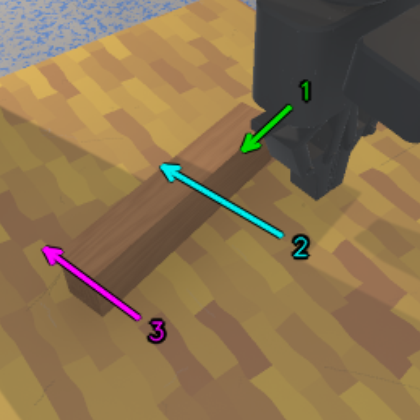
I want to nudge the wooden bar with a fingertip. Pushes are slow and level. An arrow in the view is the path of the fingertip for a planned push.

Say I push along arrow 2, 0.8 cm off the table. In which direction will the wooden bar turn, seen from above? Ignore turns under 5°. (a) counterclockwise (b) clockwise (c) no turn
a

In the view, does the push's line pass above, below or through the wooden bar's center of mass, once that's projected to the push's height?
Above it

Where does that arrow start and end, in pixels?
From (280, 235) to (163, 167)
